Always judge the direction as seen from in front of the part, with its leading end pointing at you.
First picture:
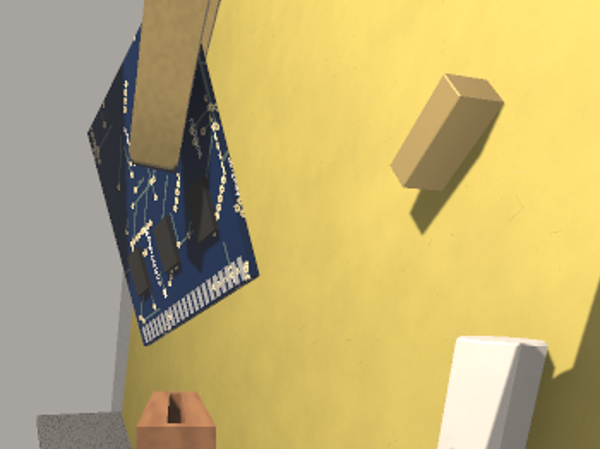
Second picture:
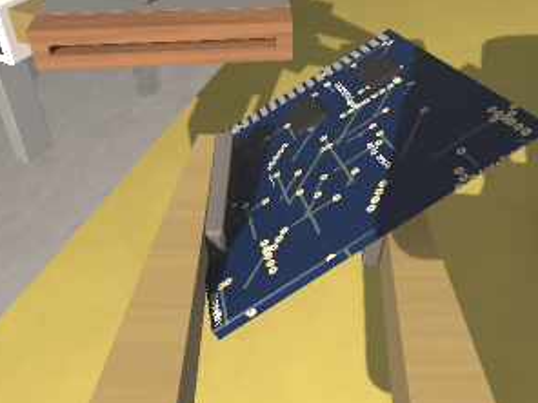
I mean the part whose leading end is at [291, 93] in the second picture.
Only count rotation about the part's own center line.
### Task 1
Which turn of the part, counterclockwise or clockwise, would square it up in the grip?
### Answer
counterclockwise

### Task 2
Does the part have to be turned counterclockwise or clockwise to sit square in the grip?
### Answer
counterclockwise
